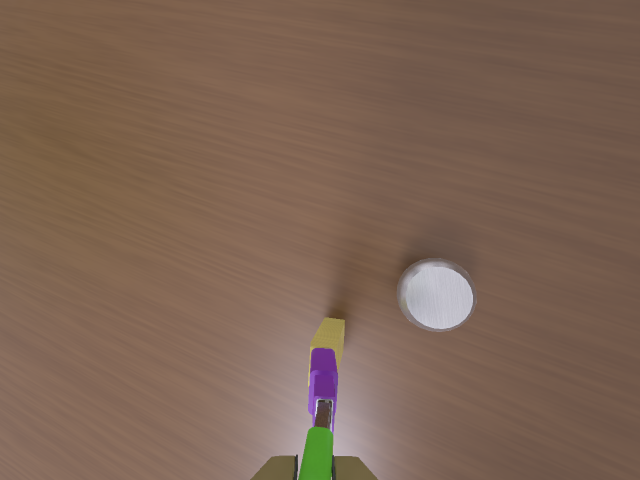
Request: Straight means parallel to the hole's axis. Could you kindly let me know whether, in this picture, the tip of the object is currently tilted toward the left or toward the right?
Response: The tip is tilted toward the right.
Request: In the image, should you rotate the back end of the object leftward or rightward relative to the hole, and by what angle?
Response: Rightward, 7°
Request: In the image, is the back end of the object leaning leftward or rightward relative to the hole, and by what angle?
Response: Leftward, 7°
